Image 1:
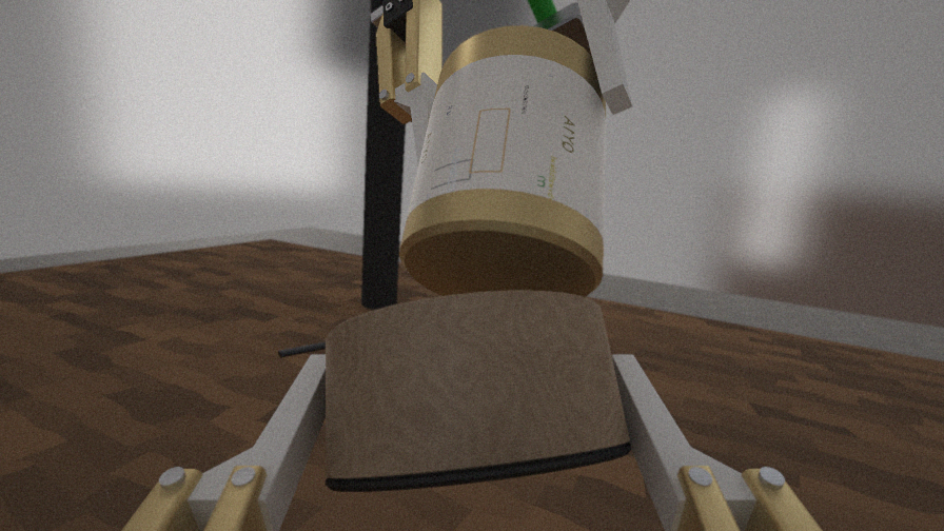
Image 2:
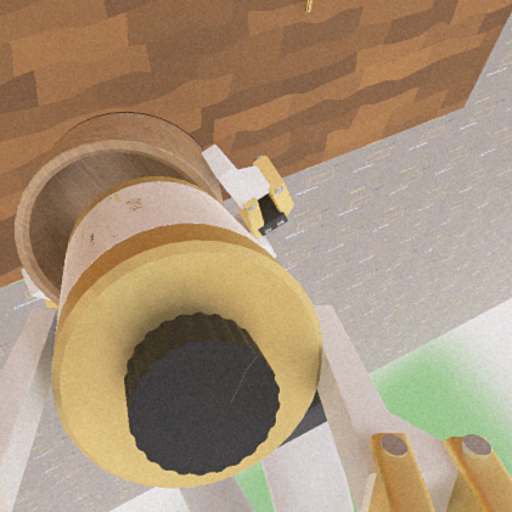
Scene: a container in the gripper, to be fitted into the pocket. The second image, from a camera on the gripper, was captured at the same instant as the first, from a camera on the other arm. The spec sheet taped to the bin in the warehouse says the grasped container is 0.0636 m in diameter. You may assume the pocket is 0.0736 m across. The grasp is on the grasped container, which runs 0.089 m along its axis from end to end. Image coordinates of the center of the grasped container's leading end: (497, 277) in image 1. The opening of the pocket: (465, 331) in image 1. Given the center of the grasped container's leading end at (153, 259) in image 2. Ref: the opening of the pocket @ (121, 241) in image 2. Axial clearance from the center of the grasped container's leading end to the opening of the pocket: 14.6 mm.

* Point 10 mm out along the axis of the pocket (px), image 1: (462, 301)
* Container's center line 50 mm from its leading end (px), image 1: (513, 152)
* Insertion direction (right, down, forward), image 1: [0.11, 0.93, -0.35]
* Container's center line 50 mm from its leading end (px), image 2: (175, 322)
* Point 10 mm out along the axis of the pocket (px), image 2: (118, 255)
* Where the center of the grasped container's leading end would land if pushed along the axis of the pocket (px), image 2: (155, 240)
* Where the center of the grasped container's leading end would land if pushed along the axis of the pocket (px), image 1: (504, 323)

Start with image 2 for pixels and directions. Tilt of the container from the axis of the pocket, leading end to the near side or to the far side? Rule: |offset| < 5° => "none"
Far side

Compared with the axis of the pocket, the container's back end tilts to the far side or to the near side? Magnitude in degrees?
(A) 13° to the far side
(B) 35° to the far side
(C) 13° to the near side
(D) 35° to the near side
C

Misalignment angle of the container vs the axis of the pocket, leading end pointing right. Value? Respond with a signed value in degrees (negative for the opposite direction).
-8

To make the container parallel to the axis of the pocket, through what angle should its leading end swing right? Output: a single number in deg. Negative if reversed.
8

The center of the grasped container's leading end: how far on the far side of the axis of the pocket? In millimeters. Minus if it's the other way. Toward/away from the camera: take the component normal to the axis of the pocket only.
-2.9

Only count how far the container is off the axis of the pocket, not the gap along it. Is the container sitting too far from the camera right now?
No

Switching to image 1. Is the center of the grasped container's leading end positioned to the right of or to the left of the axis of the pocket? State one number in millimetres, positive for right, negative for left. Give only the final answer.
12.1
